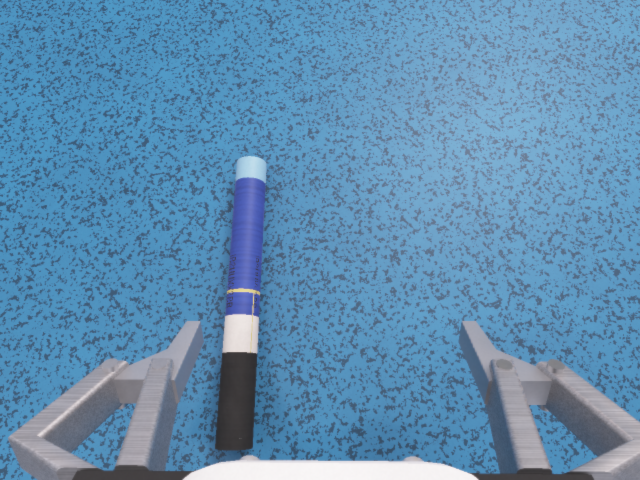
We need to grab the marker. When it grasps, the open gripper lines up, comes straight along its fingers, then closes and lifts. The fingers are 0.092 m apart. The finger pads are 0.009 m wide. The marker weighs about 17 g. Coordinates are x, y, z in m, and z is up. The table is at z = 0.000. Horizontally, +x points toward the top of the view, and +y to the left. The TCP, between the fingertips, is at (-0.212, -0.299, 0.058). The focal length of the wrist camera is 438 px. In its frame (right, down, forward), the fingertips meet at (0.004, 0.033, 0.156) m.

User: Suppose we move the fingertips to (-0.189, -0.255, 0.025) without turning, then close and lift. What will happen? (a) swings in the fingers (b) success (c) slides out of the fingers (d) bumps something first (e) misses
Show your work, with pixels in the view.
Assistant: Open fingertips: (131, 291) and (335, 290)
Their height above the table: 0.025 m
Way in: clear.
Between the pads: nothing. They close 0.008 m short of it.
Answer: e
